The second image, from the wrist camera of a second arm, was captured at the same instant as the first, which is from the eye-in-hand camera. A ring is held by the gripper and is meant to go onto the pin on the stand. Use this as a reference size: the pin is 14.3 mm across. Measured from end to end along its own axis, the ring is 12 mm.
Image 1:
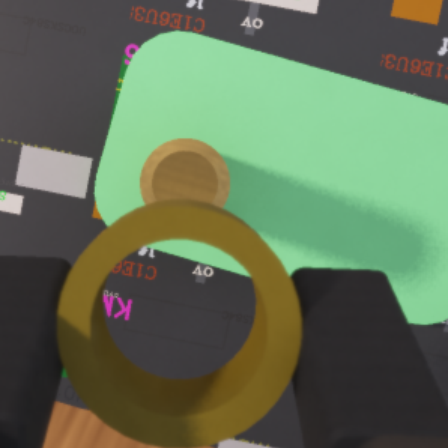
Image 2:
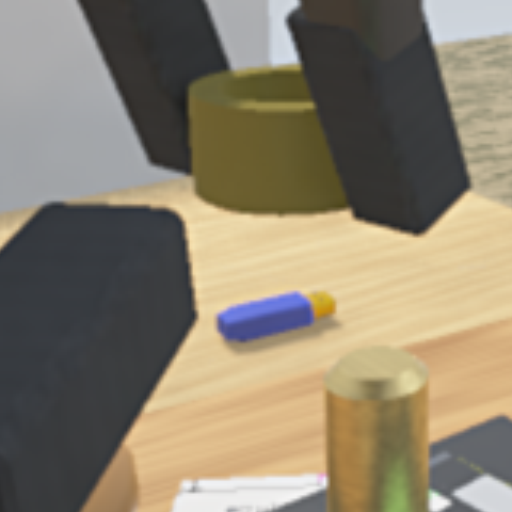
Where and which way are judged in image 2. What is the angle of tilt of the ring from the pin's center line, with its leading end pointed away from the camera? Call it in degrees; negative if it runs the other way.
0
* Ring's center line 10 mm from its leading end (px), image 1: [178, 323]

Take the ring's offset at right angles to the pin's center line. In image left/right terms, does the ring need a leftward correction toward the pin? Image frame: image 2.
No
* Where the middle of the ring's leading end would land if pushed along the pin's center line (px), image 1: [180, 266]
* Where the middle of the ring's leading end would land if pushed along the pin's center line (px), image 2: [305, 398]

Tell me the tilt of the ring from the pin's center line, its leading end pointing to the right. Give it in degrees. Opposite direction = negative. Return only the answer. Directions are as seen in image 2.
0
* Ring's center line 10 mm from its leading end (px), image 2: [296, 104]

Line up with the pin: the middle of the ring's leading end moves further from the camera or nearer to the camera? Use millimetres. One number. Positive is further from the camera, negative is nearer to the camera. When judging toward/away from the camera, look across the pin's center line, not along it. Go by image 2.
9

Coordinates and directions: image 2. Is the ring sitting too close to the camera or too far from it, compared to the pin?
Too close
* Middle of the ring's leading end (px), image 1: [179, 303]
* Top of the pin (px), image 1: [184, 183]
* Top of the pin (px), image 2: [376, 362]
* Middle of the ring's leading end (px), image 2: [299, 184]

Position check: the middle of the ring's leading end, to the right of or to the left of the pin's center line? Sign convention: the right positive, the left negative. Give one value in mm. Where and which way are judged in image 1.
-1
